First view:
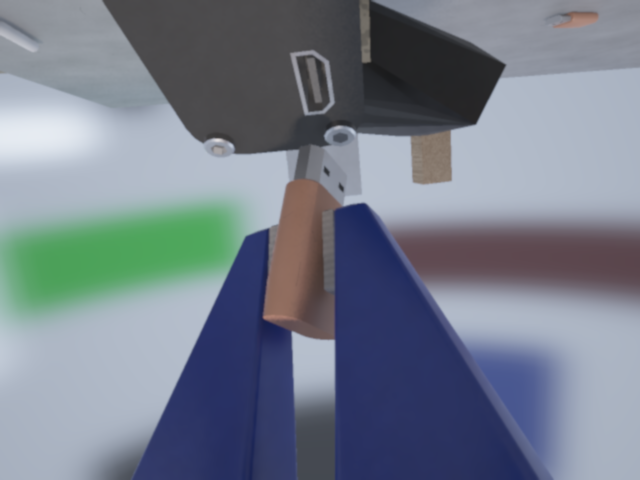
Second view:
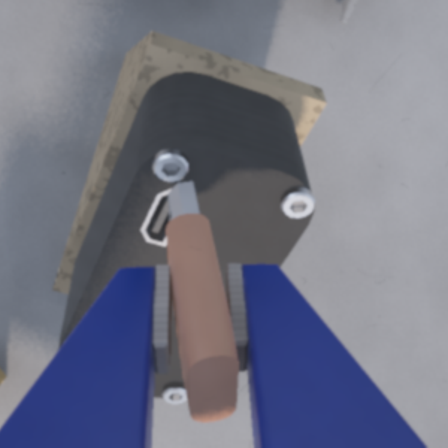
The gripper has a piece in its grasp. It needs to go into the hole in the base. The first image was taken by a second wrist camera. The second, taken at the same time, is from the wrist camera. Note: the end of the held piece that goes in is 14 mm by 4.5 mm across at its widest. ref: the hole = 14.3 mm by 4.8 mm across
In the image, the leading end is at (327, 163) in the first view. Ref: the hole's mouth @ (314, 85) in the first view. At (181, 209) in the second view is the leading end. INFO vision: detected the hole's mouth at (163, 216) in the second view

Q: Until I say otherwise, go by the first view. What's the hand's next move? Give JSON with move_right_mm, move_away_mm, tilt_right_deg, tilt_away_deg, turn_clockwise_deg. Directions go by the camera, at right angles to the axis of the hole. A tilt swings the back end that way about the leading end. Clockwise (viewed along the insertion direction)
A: {"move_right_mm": -1.9, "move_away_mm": -11.7, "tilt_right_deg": 9, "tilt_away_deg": 0, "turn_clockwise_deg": 23}
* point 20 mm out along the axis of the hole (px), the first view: (317, 175)
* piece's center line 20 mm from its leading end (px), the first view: (313, 253)
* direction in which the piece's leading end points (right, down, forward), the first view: [0.13, -0.91, 0.40]
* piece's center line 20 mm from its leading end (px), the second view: (198, 304)
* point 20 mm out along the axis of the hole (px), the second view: (160, 296)
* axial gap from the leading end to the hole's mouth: 9.8 mm
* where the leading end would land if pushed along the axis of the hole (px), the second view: (181, 174)
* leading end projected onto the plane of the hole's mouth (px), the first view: (325, 125)

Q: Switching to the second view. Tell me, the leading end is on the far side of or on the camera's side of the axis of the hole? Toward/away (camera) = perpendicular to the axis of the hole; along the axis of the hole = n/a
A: camera's side

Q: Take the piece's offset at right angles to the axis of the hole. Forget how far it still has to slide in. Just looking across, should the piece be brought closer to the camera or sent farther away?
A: farther away

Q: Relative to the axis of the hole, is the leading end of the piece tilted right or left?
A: left
